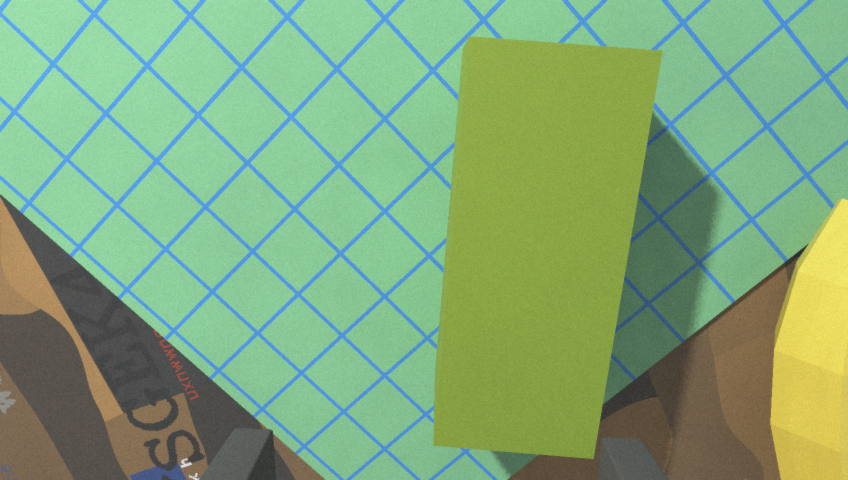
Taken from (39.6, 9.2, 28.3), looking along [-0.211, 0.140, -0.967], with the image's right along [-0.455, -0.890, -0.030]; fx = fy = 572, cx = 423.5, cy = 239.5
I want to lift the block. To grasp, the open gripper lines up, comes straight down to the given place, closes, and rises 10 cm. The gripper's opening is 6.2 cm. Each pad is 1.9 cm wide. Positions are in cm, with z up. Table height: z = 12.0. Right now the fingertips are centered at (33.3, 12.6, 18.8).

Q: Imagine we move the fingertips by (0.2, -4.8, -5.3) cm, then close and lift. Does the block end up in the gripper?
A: No.

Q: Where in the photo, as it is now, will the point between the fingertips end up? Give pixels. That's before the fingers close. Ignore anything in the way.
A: (591, 275)
